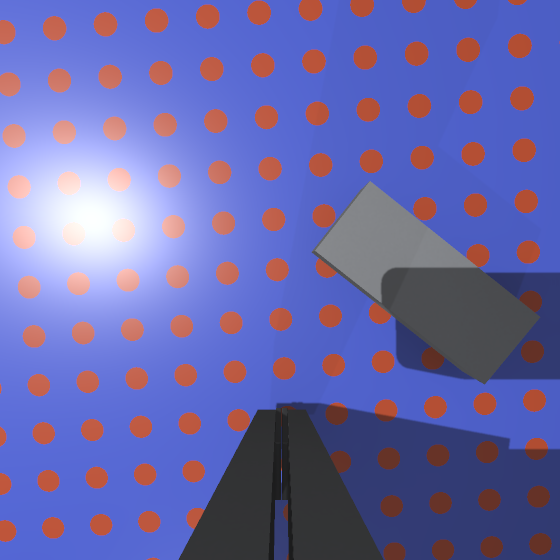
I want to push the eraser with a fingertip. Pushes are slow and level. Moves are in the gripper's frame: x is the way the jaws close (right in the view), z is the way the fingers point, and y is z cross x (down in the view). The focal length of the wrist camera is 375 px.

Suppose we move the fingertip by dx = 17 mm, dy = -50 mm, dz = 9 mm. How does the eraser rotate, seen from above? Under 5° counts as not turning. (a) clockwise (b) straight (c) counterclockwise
a
